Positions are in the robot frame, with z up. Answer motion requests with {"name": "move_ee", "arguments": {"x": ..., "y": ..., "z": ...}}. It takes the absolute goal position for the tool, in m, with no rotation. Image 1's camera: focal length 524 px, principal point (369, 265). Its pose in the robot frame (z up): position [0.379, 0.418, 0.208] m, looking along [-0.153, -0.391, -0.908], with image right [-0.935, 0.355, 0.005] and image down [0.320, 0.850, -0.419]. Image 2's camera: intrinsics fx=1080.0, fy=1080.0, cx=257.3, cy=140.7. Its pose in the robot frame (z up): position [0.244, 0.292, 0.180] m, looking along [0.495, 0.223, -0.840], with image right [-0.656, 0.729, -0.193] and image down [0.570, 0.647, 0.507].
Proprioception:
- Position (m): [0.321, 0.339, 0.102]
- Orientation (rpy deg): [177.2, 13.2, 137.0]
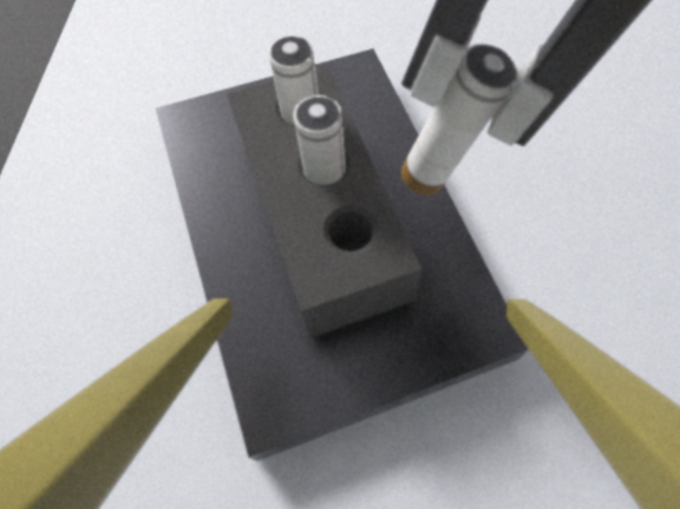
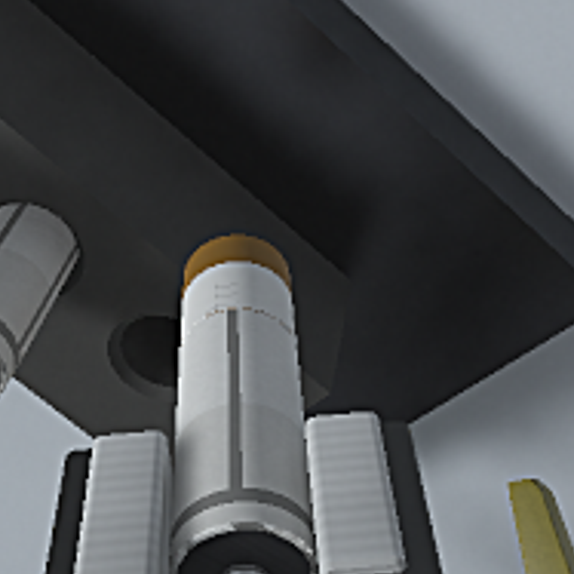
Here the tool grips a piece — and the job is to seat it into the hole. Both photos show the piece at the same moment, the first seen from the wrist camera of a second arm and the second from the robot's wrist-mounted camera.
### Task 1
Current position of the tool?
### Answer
[0.321, 0.339, 0.102]
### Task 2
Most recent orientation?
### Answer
[177.2, 13.2, 137.0]
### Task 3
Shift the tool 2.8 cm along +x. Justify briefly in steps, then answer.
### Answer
Now at [0.321, 0.339, 0.102]
Move by [0.028, 0.000, 0.000]
x: 0.321 + 0.028 = 0.349
y: 0.339 + 0.000 = 0.339
z: 0.102 + 0.000 = 0.102
Answer: {"name": "move_ee", "arguments": {"x": 0.349, "y": 0.339, "z": 0.102}}
